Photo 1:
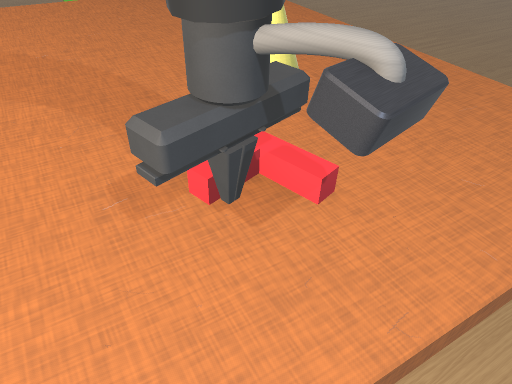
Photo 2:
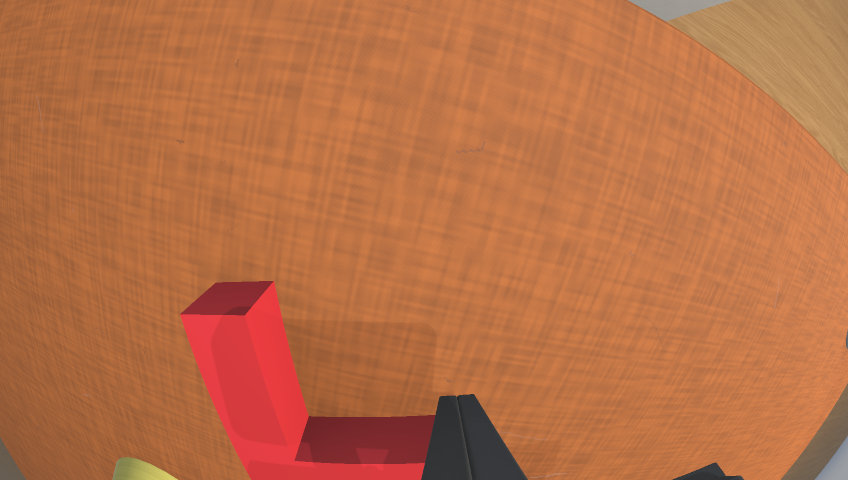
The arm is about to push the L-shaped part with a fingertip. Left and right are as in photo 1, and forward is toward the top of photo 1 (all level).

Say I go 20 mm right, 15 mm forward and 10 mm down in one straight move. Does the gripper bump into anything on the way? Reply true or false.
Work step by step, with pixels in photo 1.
Path of the gripper's tip: (230, 199) to (257, 197)
Height above the table: 20 mm to 10 mm
Nothing is in the way.
Answer: false
